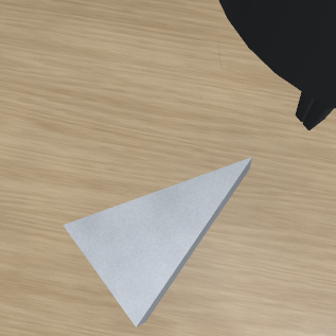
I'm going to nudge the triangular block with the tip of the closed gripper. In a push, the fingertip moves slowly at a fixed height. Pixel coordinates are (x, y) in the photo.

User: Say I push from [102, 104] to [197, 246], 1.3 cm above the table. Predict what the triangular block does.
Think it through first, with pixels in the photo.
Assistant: In the photo, it goes mostly down.
The center of mass is at [155, 236].
The push's line passes right of the center of mass.
Pushing down, right of the center of mass, turns it clockwise.
Answer: It slides, and turns clockwise by about 45° (seen from above).
